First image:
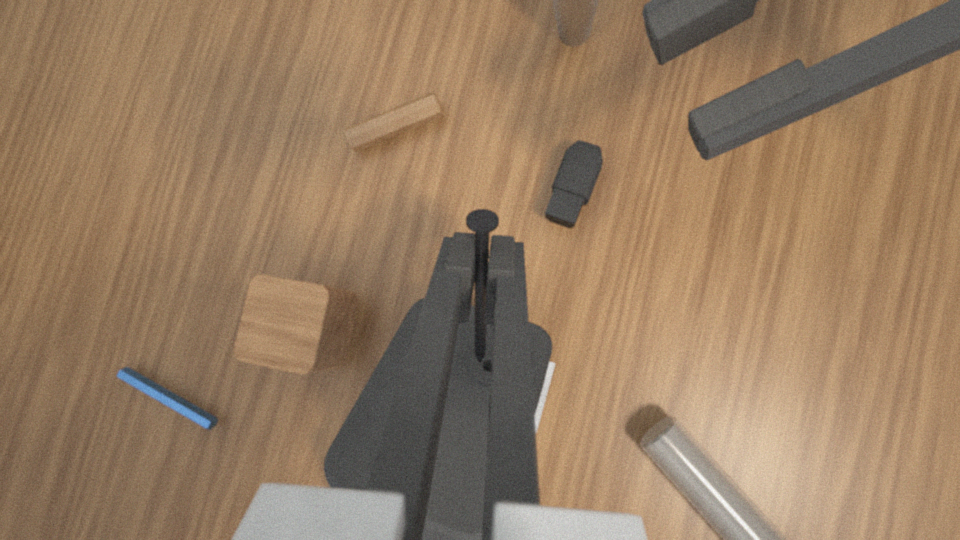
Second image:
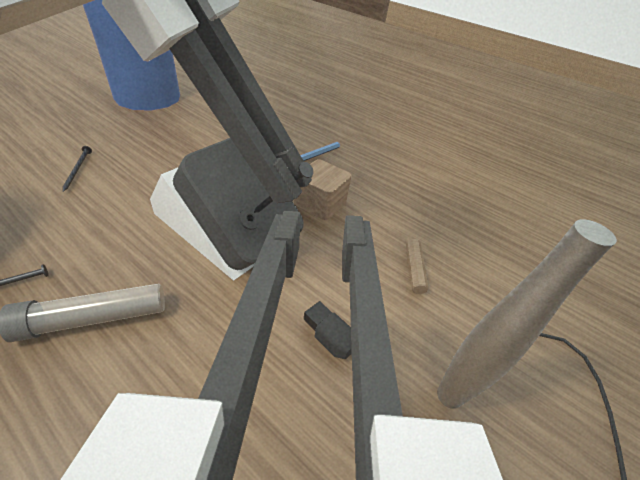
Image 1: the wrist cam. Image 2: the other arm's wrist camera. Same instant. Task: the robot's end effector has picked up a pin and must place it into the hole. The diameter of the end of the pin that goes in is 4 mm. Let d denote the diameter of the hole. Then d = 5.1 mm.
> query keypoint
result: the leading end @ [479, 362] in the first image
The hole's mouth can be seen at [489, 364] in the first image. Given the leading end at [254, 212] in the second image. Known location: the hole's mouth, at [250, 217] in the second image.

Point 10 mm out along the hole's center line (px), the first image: [490, 349]
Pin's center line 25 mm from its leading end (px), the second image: [270, 199]
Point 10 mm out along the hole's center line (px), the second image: [256, 213]
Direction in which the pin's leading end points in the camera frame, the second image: [-0.56, 0.27, 0.78]
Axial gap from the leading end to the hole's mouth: 2.4 mm
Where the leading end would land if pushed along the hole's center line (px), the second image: [252, 213]
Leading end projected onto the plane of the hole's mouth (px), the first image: [479, 366]

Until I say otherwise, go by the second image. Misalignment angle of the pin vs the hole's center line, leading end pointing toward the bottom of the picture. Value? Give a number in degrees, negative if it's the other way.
1

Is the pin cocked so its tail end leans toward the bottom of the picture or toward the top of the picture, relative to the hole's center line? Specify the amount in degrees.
Up, 1 degree

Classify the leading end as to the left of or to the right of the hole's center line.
Right

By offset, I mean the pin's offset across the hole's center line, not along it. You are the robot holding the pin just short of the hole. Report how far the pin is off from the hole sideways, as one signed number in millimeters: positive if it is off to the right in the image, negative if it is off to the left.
+1.3 mm

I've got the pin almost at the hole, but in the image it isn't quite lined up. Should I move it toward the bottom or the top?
bottom

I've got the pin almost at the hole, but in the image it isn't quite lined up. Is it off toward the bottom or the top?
top
